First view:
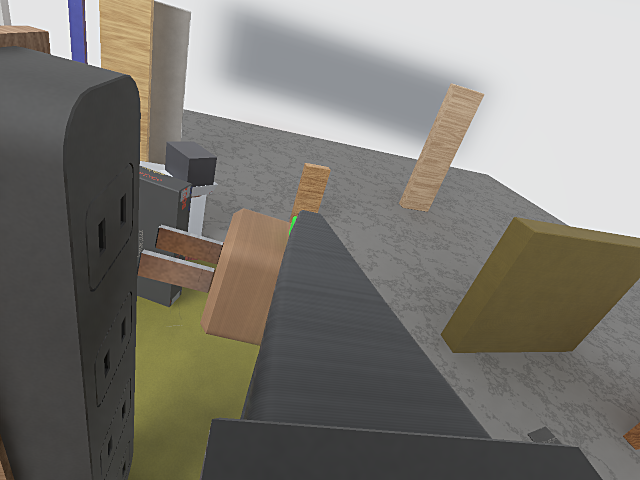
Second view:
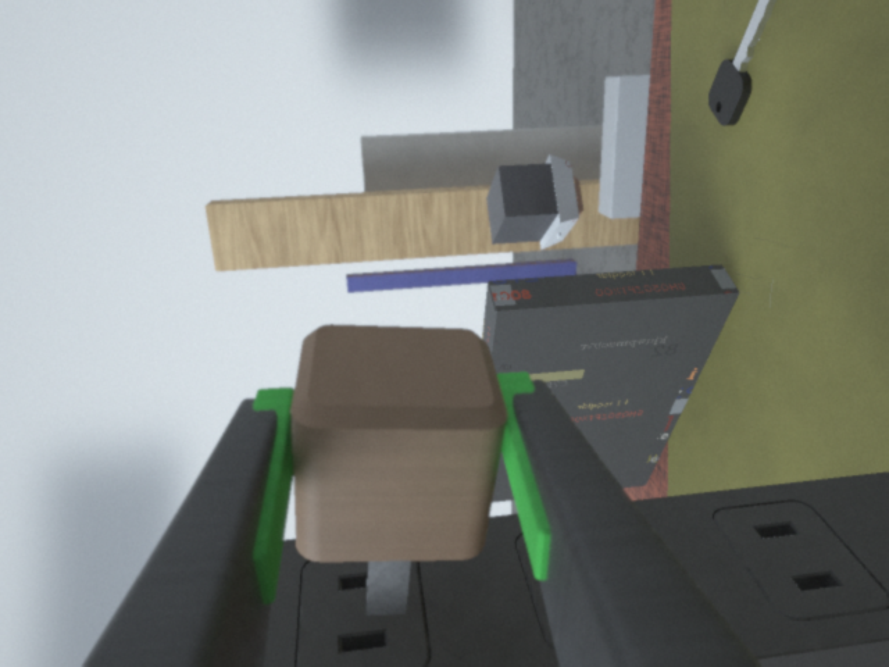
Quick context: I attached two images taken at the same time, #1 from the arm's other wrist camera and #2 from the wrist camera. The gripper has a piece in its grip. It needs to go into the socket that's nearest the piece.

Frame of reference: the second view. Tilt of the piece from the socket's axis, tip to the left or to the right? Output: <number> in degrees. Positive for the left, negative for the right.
+6
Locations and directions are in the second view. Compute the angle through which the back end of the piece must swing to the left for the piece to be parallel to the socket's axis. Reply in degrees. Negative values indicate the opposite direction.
+6
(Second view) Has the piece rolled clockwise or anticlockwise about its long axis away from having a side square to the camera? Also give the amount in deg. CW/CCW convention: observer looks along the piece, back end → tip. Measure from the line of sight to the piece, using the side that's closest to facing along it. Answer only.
Anticlockwise, 4°
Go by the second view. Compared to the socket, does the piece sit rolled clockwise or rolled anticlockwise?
Clockwise
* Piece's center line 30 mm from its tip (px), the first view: [268, 280]
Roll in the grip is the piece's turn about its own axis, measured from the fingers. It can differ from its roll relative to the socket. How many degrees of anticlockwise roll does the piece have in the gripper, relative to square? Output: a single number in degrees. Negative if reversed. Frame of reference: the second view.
0
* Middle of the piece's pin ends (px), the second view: [385, 579]
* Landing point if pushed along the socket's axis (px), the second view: [387, 611]
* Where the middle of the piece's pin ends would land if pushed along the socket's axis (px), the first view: [111, 242]
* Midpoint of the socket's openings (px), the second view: [361, 609]
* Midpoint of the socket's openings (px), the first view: [113, 223]
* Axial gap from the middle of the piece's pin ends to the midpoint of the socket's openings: 8.1 mm
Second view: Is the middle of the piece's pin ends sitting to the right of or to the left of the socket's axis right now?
Right
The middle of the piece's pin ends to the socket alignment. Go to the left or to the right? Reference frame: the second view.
Left
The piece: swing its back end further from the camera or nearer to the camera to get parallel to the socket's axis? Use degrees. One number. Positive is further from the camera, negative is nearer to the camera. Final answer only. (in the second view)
+3
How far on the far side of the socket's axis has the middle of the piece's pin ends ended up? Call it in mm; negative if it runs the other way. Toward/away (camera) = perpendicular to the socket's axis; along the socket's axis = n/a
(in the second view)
-1.3
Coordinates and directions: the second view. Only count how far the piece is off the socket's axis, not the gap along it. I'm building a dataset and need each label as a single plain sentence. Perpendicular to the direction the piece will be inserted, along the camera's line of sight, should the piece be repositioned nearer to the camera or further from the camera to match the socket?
It should be repositioned further from the camera.
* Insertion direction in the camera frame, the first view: [-0.96, -0.17, -0.23]
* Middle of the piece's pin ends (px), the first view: [148, 248]
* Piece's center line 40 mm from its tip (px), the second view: [398, 388]
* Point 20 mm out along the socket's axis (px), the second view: [352, 526]
